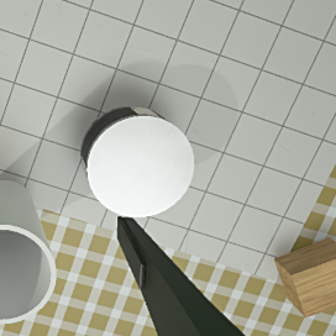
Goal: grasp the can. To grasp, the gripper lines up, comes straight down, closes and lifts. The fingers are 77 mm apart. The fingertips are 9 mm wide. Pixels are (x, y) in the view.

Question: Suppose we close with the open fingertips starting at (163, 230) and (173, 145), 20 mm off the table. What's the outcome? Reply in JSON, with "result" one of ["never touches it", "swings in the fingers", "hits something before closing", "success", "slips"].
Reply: {"result": "hits something before closing"}
